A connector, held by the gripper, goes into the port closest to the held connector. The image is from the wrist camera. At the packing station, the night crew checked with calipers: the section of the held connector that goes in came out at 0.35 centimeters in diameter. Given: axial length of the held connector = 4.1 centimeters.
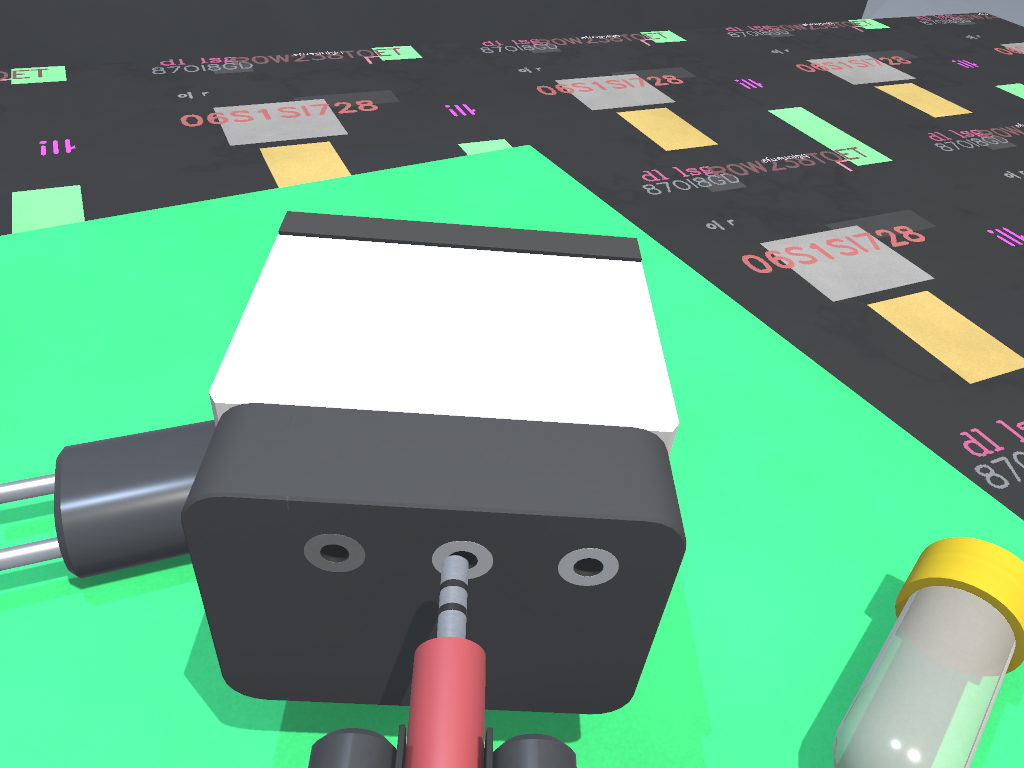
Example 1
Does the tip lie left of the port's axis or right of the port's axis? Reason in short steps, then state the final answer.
Tip at (455, 560), port at (462, 560)
Gap along the axis ≈ 3.4 mm
Pushed straight in, it lands at (456, 540)
Its miss has a component of 7.0 px left
Scale that way ≈ 7.28 px/mm
Offset = 7.0 / 7.28 = 1.0 mm
Final answer: Left

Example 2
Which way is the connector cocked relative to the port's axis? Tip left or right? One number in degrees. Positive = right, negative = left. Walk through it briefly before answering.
Tip at (455, 560)
20 mm back along its center line: (447, 704)
If it were straight, that would be at (446, 704)
The difference has a component of 1.3 px right
At about 8.83 px/mm, that's 1.3 / 8.83 = 0.1 mm
Its tail end leans asin(0.1 / 20) = 0° that way
Final answer: 0

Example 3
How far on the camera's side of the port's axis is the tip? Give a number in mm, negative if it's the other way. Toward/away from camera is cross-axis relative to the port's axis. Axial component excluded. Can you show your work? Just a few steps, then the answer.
Tip at (455, 560), port at (462, 560)
Gap along the axis ≈ 3.4 mm
Pushed straight in, it lands at (456, 540)
Its miss has a component of 19.9 px closer to the camera
Scale that way ≈ 4.58 px/mm
Offset = 19.9 / 4.58 = 4.3 mm
Final answer: 4.3

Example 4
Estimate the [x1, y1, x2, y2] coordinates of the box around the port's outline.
[447, 550, 477, 569]

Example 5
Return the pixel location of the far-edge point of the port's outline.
(461, 569)

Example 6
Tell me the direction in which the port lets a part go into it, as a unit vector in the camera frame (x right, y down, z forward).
[0.00, -0.64, 0.77]

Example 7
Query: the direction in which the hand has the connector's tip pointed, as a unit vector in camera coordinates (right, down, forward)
[-0.01, -0.64, 0.77]

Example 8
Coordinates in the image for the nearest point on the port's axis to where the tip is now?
(461, 580)
